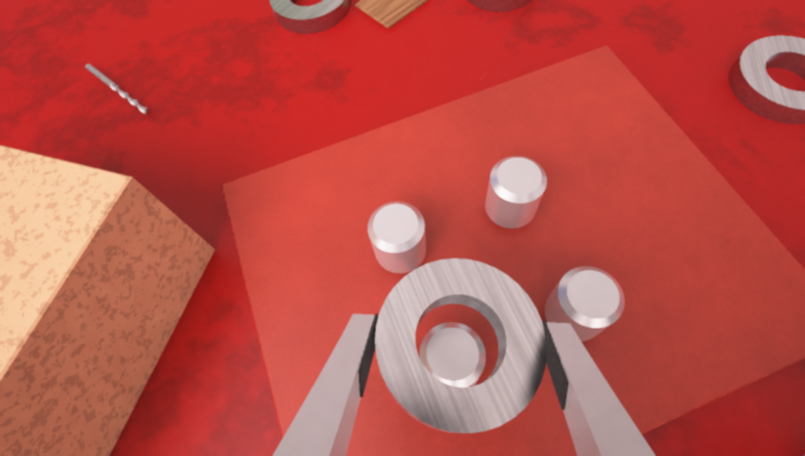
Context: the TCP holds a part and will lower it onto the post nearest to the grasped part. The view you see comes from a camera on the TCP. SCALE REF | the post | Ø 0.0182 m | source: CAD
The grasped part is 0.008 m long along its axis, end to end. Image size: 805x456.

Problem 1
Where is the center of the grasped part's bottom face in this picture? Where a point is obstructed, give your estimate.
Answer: (456, 345)

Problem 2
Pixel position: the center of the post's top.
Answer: (452, 353)

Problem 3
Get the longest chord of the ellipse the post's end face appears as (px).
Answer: 54 px

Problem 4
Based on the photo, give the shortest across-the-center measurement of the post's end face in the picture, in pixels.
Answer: 52 px

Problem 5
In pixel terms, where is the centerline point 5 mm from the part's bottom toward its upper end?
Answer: (458, 341)

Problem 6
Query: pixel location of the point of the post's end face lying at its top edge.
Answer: (451, 327)

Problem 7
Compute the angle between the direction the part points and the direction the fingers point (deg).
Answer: 45 degrees

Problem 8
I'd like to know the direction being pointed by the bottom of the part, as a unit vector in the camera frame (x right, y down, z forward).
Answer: [-0.02, 0.42, 0.91]

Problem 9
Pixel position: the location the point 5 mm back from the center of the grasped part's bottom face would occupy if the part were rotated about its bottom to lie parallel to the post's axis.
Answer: (456, 341)

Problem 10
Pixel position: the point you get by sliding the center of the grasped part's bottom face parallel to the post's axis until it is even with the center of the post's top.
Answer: (454, 353)

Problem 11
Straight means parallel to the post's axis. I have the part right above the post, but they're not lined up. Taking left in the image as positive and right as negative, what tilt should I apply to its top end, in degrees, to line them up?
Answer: 6°

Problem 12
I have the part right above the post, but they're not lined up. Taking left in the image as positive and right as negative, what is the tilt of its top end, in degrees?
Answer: -6°

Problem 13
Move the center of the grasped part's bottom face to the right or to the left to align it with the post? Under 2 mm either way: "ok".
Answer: ok

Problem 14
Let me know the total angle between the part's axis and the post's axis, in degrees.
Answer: 6 degrees
